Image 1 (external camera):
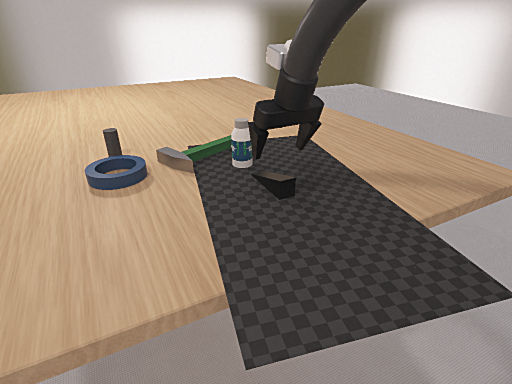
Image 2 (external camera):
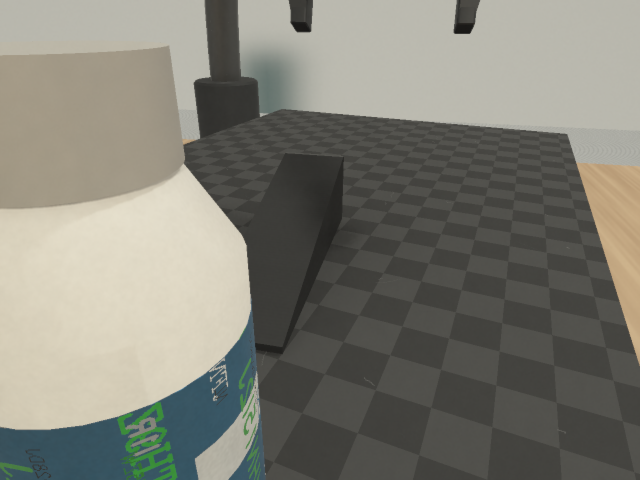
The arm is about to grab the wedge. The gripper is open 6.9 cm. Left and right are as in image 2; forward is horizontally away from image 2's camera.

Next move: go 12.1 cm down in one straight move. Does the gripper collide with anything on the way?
Yes.
